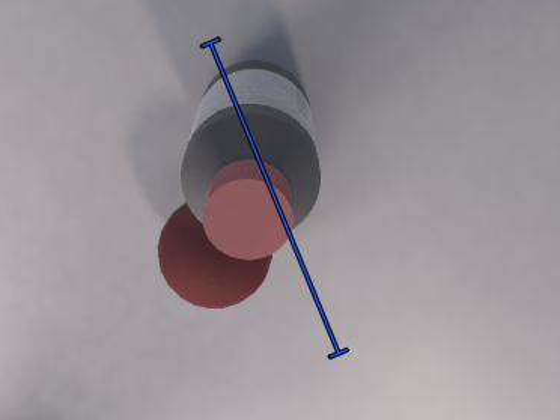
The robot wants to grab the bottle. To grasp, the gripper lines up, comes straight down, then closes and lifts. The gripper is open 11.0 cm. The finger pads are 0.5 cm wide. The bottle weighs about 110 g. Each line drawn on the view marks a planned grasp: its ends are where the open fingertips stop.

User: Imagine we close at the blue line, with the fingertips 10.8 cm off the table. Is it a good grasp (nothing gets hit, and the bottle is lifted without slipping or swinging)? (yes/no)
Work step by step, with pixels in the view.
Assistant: Open fingertips: (210, 42) and (338, 353)
Way in: clear.
Between the pads: nothing. They close 0.5 cm short of it.
Answer: no
